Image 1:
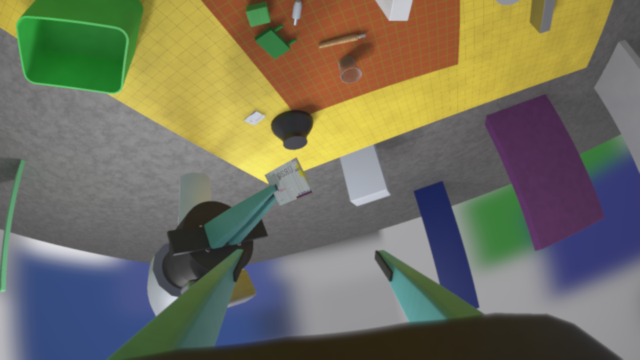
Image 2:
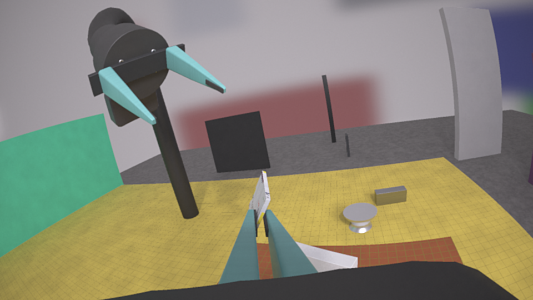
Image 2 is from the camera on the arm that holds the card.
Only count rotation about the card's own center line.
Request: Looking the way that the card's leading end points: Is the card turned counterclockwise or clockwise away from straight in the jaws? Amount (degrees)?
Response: 18° clockwise
